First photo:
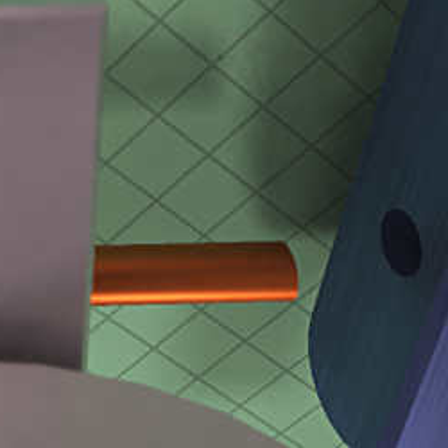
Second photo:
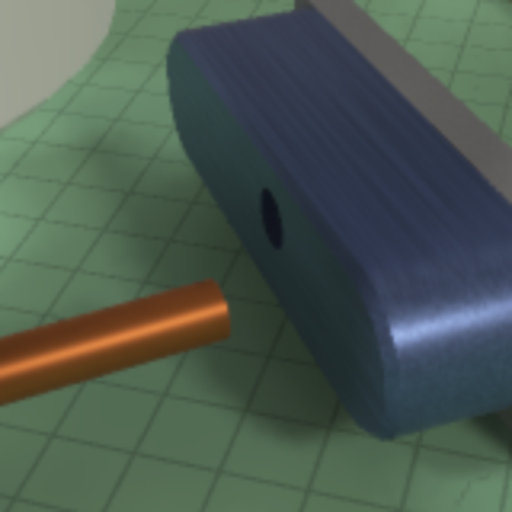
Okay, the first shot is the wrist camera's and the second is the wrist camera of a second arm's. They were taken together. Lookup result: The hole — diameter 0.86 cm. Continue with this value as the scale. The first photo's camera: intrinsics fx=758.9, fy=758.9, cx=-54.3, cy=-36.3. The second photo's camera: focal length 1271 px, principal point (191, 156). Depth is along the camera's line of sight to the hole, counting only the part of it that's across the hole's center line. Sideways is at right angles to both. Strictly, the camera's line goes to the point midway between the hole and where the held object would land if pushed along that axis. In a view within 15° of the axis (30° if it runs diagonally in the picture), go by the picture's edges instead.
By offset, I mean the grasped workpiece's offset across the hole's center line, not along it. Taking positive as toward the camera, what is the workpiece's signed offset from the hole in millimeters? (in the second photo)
+5 mm
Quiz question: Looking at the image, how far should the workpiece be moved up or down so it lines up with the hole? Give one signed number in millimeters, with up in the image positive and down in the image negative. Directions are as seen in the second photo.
+10 mm
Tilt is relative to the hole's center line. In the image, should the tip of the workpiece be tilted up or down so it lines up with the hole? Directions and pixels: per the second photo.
down
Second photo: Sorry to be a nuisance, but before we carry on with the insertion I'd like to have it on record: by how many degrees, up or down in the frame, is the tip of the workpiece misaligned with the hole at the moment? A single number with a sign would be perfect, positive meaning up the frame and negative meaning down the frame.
+2.6°
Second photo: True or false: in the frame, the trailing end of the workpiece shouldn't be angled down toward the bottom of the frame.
True
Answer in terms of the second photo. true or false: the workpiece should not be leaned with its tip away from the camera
true
